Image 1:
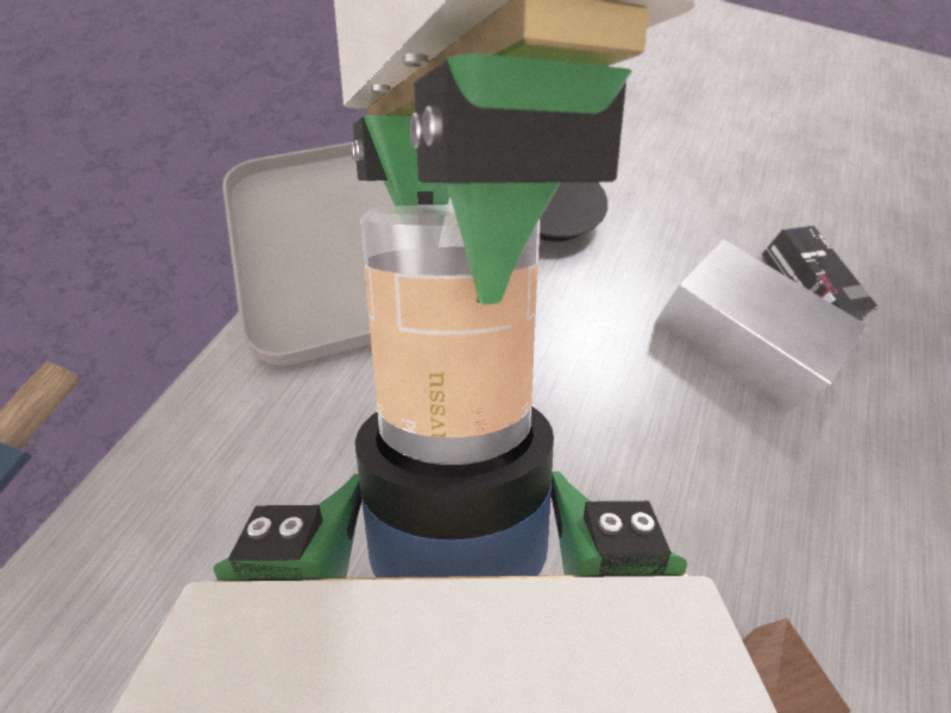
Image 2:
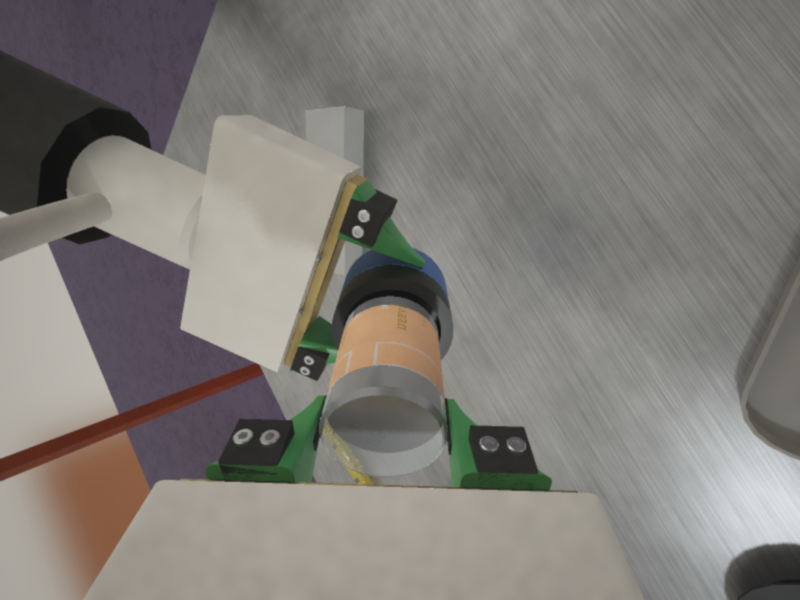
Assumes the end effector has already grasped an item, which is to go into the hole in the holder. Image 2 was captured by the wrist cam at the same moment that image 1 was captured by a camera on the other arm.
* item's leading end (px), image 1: [455, 425]
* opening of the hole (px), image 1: [455, 430]
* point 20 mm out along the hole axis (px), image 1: [453, 371]
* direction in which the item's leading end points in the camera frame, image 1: [0.00, 0.93, 0.36]
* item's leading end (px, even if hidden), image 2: [391, 335]
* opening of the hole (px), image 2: [392, 332]
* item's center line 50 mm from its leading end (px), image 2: [385, 410]
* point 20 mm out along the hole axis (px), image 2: [390, 357]
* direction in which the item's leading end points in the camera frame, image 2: [0.03, -0.50, 0.87]
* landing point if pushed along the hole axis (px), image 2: [391, 332]
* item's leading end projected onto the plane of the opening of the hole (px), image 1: [455, 431]
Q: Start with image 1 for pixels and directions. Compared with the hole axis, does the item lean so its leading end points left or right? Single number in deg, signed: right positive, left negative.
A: -0.7
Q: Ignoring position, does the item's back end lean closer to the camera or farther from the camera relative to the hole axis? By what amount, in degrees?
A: closer, 0.1°
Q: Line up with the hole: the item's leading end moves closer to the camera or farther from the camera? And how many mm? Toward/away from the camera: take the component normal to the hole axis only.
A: farther, 0.6 mm
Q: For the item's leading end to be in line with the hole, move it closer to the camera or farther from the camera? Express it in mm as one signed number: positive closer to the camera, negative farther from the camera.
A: -0.6
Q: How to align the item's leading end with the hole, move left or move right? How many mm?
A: left, 0.2 mm
